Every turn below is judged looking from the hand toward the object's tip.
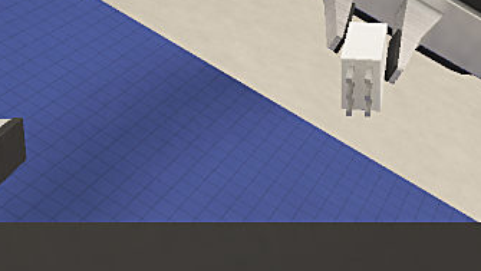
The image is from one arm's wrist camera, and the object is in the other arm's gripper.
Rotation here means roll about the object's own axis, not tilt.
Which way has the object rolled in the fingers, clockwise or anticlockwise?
clockwise
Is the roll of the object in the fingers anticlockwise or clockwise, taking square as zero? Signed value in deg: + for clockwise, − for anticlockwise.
30
